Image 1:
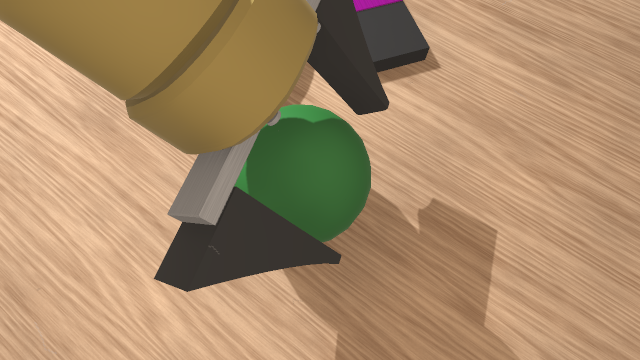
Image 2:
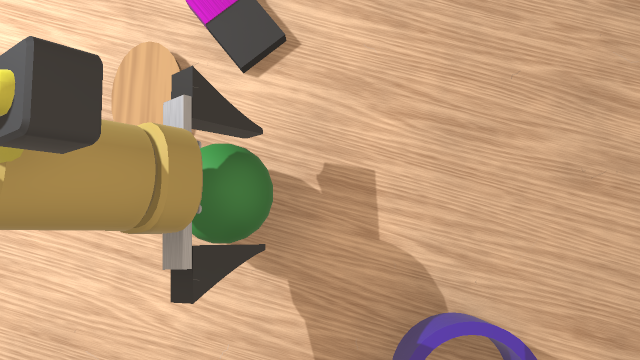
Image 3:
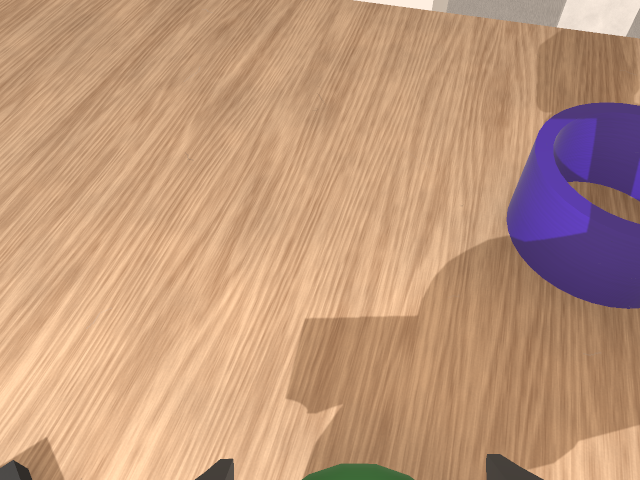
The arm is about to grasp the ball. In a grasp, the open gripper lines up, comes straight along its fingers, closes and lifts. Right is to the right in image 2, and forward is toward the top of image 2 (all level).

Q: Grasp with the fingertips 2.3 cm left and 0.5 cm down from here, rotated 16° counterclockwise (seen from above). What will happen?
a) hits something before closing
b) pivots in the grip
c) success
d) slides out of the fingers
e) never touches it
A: c
